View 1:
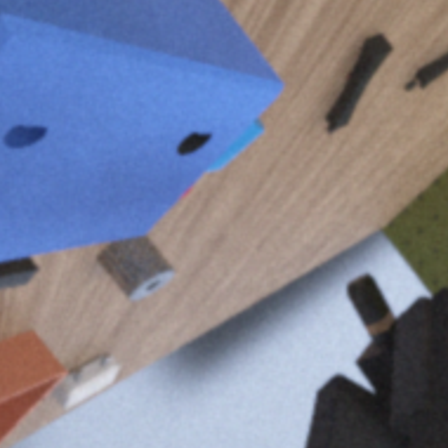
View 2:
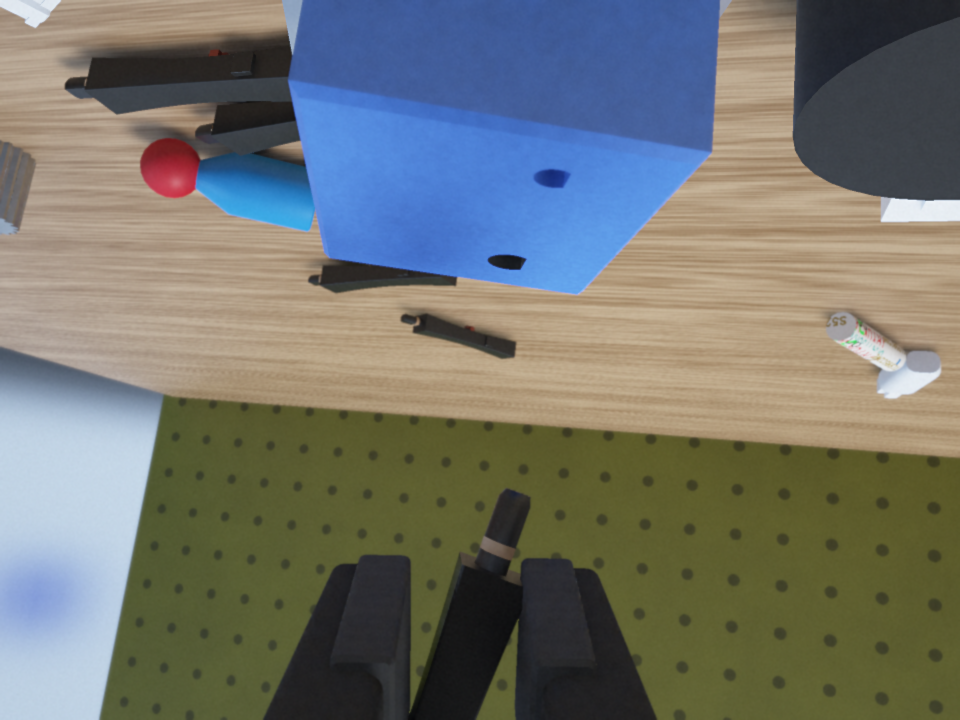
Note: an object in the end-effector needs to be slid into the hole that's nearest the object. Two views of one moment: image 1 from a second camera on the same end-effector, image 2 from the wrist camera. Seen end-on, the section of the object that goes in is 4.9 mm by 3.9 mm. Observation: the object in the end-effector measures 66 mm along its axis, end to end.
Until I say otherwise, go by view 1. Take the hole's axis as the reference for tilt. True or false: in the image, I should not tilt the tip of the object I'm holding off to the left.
False

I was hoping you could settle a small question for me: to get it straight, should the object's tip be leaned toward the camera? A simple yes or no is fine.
No

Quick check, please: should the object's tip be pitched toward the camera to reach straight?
No

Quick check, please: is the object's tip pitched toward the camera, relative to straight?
Yes

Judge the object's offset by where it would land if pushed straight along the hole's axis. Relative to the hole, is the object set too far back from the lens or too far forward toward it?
Too far back from the lens, 1.1 mm.

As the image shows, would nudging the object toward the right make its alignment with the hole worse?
Yes

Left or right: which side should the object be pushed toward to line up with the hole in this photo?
left
